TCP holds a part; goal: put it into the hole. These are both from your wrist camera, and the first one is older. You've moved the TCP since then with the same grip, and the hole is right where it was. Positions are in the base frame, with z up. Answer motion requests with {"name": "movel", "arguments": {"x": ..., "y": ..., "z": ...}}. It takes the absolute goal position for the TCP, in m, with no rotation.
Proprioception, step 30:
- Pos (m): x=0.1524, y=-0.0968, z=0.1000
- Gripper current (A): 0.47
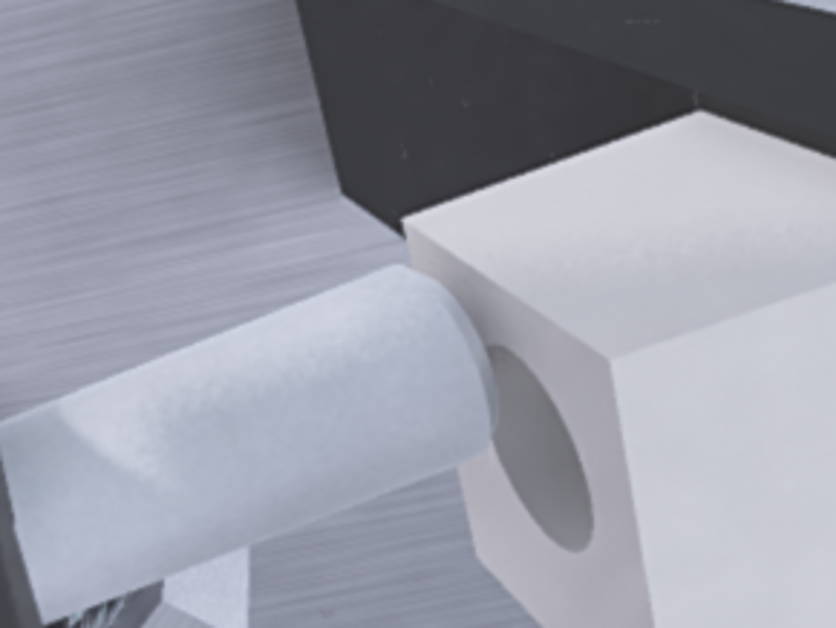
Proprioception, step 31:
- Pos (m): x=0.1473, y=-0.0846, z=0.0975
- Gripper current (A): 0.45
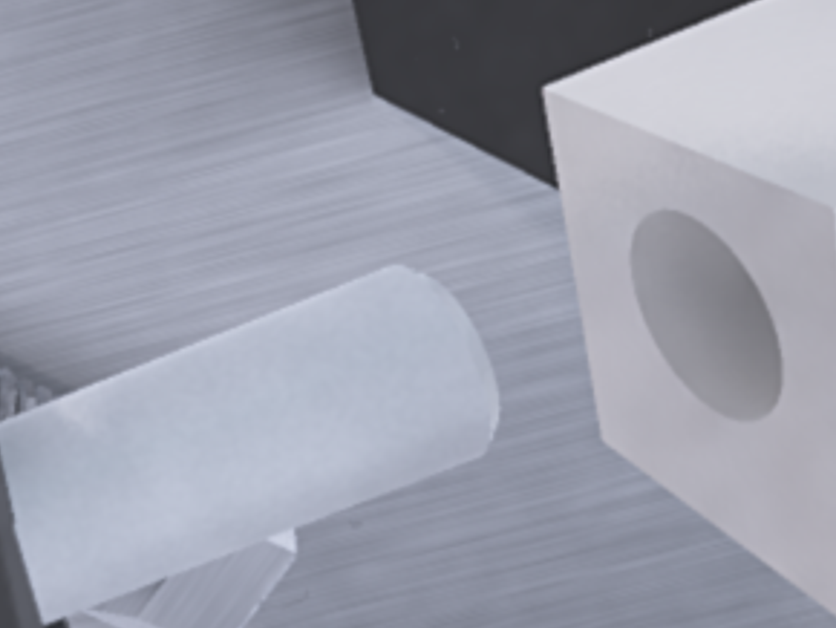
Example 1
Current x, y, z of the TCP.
x=0.1473, y=-0.0846, z=0.0975
